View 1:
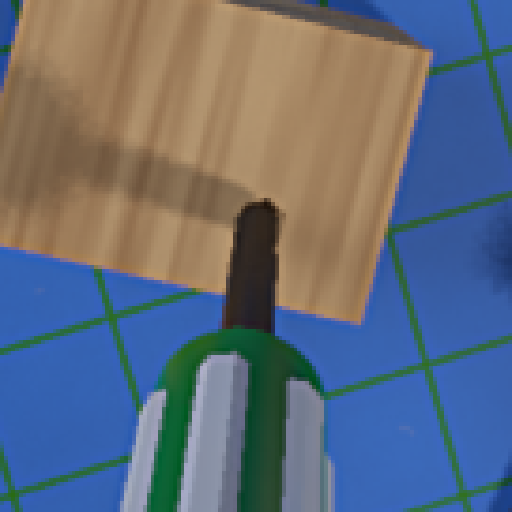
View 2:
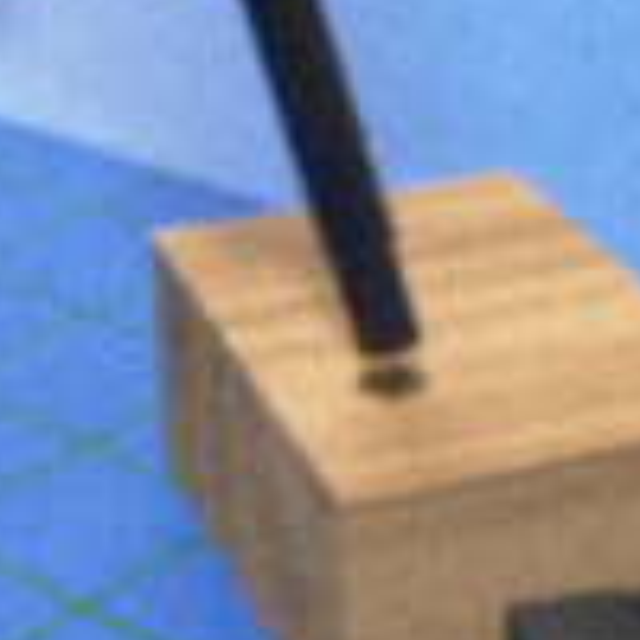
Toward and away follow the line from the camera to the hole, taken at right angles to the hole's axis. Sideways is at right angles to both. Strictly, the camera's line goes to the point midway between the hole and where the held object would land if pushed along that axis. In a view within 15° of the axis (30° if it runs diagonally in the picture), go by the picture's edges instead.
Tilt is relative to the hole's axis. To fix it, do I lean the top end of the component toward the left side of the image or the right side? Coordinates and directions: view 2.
Right side
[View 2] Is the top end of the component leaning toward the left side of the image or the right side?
Left side
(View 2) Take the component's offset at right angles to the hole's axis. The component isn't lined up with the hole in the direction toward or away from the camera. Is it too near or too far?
Too far
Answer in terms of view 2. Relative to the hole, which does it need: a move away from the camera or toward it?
toward
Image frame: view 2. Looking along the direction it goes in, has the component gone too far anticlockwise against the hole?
Yes
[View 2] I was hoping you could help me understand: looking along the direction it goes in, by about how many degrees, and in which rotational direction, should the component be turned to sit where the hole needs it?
15° clockwise
